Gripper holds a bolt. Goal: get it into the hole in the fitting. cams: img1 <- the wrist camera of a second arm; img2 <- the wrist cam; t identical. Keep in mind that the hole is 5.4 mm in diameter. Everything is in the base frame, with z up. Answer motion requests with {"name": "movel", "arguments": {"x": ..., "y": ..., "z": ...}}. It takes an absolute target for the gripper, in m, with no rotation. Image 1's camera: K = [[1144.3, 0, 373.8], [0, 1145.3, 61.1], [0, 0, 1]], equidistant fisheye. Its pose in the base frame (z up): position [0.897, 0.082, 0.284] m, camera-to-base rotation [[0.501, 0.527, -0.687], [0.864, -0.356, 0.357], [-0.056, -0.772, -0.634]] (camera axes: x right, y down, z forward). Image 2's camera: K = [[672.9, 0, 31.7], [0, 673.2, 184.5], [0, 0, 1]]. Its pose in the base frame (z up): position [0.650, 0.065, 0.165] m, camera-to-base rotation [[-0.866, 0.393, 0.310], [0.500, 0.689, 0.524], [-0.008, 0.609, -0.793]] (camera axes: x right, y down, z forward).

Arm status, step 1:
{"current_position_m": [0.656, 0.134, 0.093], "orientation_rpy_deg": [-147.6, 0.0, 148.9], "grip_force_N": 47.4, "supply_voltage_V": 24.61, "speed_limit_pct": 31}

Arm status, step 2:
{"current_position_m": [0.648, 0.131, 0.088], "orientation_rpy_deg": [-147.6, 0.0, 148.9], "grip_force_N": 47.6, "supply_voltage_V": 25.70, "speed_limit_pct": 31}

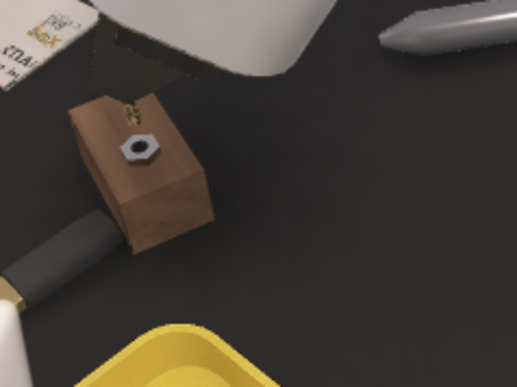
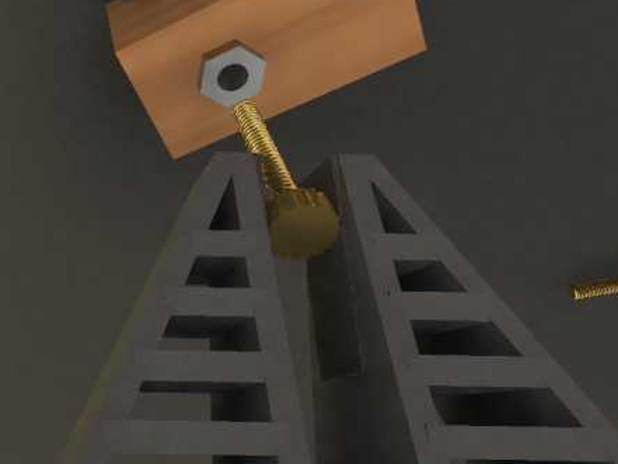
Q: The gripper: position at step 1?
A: [0.656, 0.134, 0.093]
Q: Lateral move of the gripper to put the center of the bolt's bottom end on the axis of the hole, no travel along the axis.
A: {"name": "movel", "arguments": {"x": 0.647, "y": 0.131, "z": 0.088}}
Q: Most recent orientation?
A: [-147.6, 0.0, 148.9]
